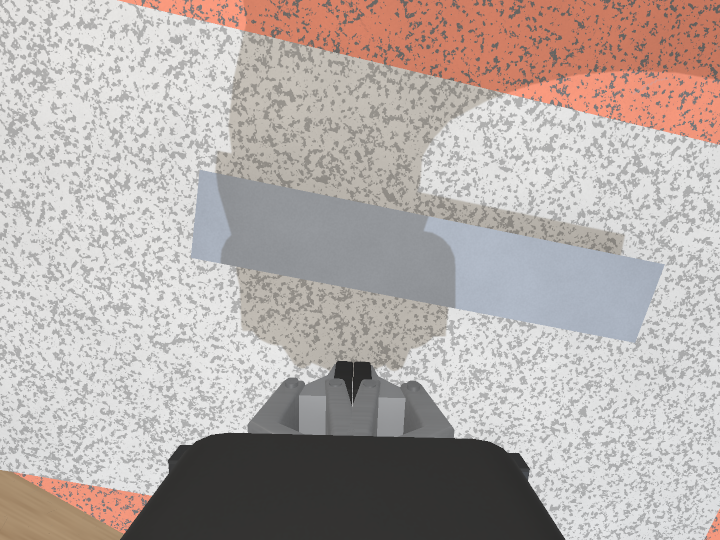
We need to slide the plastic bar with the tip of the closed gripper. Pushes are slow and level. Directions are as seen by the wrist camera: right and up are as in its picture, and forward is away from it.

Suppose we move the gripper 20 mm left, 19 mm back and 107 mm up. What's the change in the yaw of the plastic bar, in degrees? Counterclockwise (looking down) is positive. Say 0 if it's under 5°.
-39

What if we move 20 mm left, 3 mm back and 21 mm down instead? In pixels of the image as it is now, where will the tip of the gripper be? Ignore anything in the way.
[302, 442]
